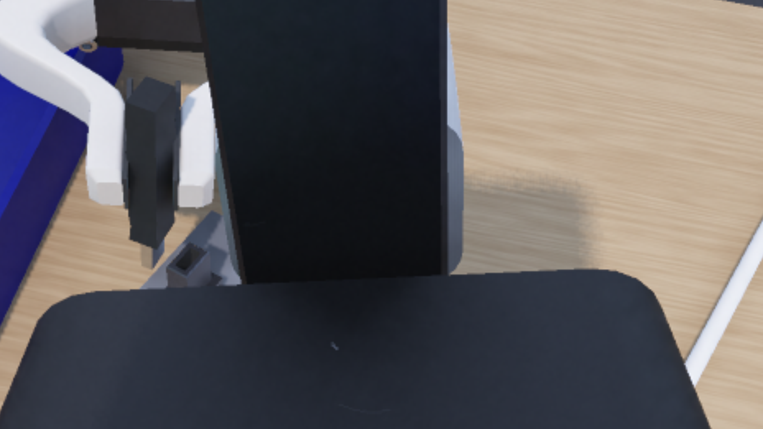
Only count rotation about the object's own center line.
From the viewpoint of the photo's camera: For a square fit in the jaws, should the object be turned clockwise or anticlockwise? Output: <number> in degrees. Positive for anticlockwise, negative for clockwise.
25

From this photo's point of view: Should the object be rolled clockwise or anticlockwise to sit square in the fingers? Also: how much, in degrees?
anticlockwise, 25°

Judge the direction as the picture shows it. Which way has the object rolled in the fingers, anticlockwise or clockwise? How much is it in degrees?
clockwise, 25°

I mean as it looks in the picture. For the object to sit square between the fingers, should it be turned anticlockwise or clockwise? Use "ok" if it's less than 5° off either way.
anticlockwise
